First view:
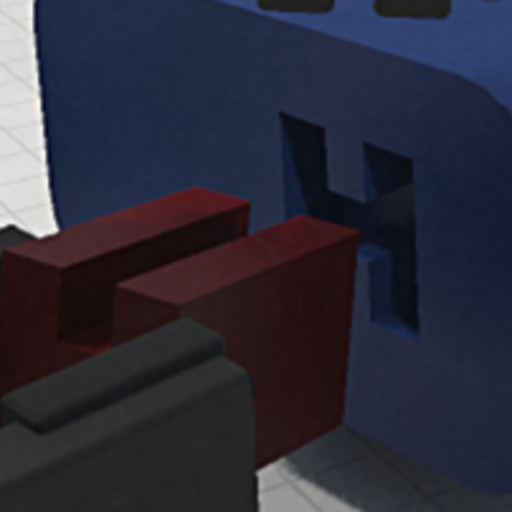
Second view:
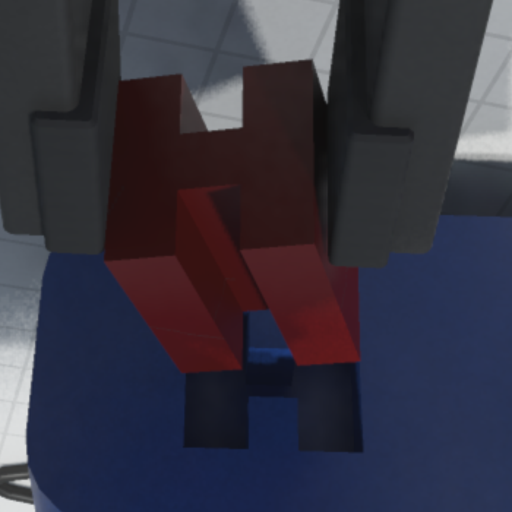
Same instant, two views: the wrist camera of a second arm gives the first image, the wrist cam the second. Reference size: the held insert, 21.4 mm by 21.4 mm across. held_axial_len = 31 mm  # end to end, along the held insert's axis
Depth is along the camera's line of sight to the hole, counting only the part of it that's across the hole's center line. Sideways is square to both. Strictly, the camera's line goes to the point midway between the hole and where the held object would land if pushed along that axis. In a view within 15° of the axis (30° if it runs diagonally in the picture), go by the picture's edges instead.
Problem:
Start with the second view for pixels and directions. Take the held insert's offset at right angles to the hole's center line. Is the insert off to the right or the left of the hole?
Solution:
It's off to the left.

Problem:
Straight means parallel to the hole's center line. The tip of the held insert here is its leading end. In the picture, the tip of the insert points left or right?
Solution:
right

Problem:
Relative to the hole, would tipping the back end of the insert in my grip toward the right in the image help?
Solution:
Yes

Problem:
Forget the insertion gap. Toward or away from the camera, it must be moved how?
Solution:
Toward the camera

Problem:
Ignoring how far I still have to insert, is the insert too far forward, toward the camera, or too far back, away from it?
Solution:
It's too far back.

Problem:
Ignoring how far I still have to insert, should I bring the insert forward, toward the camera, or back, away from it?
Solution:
I should bring it forward.

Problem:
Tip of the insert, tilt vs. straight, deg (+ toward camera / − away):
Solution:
-11°

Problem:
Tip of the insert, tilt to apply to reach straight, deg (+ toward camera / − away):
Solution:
11°

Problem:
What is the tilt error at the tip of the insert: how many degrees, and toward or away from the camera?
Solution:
11° away from the camera
